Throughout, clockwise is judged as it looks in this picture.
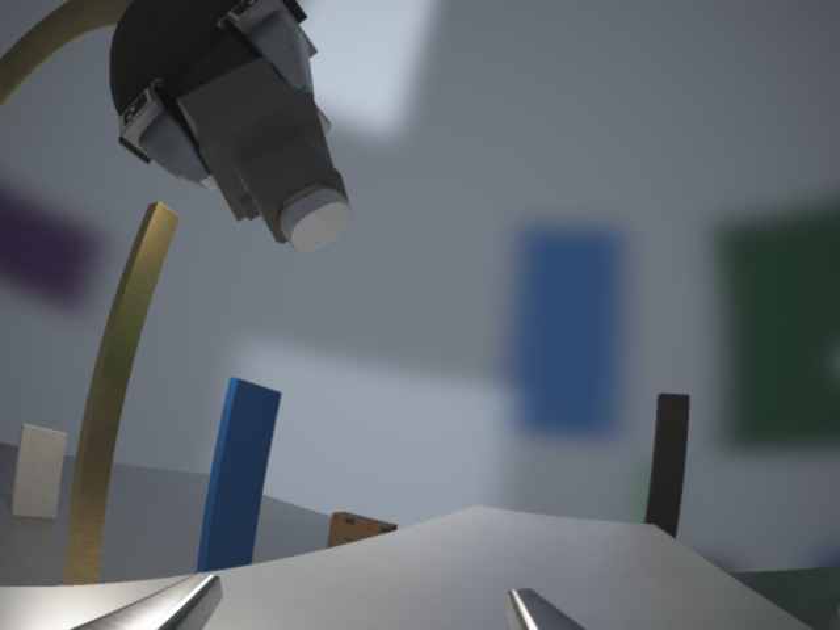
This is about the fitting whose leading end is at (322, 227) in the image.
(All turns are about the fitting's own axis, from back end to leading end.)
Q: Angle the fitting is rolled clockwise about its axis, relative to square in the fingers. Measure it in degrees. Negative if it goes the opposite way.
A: +19

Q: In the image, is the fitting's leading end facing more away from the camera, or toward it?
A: toward

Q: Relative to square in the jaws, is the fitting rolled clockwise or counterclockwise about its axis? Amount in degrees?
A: 19° clockwise
